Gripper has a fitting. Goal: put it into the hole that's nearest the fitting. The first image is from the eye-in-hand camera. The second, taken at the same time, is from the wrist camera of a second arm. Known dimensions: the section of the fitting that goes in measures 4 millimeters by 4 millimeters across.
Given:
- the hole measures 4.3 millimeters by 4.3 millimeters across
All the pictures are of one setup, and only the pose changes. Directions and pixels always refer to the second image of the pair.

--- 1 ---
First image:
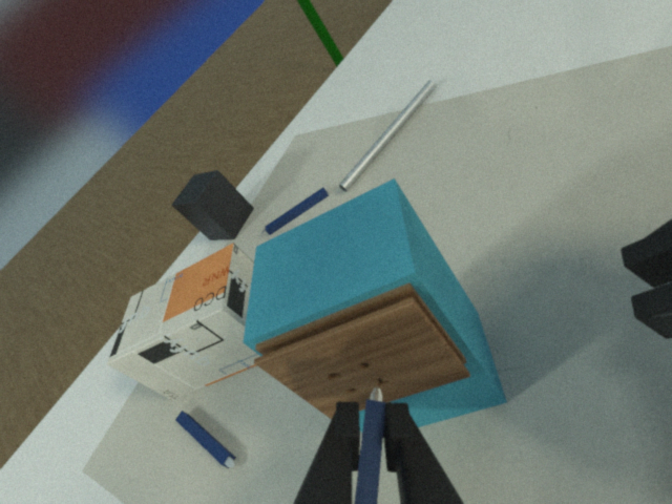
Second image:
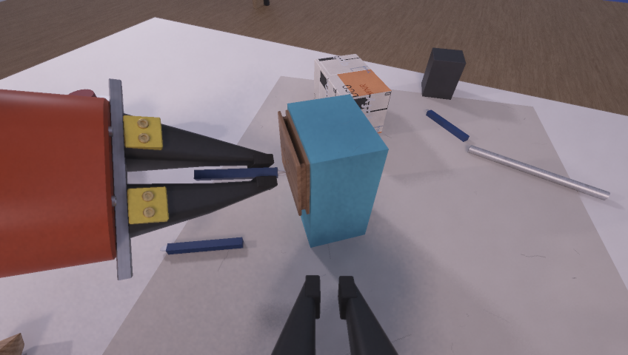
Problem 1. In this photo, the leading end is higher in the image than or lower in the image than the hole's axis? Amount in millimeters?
higher, 1 mm

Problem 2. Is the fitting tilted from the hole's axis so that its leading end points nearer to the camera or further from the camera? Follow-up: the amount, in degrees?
nearer, 8 degrees
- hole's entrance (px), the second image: (289, 173)
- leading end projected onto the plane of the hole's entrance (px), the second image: (288, 171)
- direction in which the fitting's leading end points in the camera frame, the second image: [1.00, -0.03, 0.04]
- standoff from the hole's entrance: 2 mm

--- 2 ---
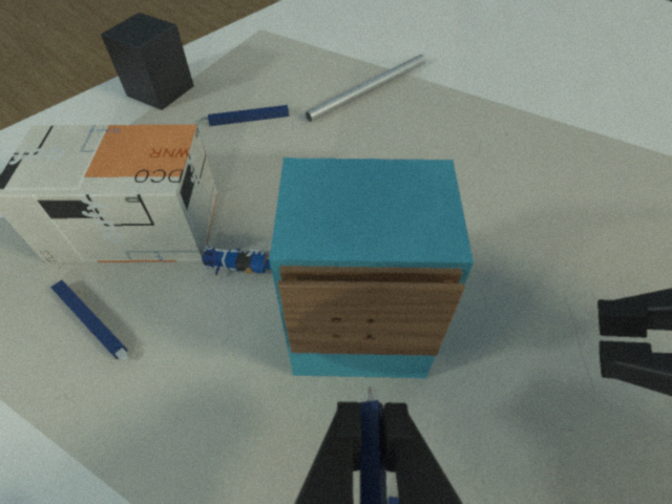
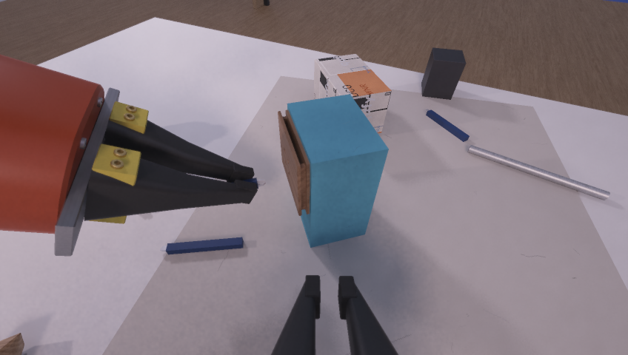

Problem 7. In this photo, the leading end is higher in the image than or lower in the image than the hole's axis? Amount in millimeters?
lower, 2 mm

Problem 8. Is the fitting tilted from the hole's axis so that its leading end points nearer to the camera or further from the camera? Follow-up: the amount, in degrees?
0 degrees
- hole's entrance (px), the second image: (289, 173)
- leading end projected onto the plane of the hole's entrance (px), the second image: (289, 176)
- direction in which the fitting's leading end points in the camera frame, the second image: [0.97, -0.20, 0.17]
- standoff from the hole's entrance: 17 mm

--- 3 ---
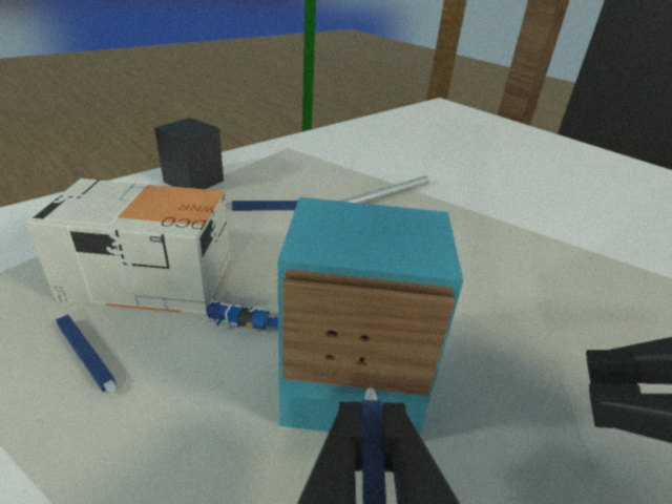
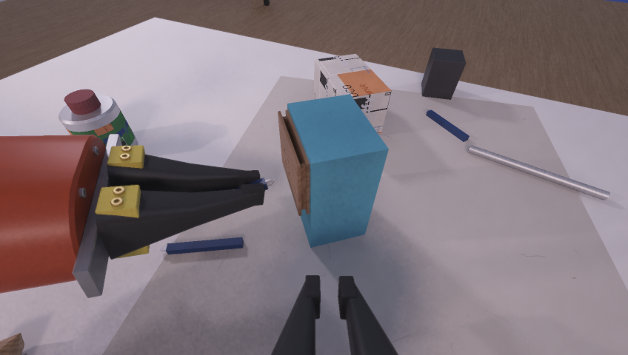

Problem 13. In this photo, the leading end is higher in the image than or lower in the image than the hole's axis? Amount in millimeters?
lower, 2 mm

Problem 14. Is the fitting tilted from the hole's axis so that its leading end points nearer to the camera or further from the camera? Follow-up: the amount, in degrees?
nearer, 5 degrees

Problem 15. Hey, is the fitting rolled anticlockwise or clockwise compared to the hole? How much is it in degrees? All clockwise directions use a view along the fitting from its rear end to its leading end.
anticlockwise, 3 degrees
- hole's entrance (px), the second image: (289, 173)
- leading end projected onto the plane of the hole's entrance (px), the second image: (290, 176)
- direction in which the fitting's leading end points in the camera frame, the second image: [0.92, -0.38, 0.08]
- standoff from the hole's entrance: 12 mm
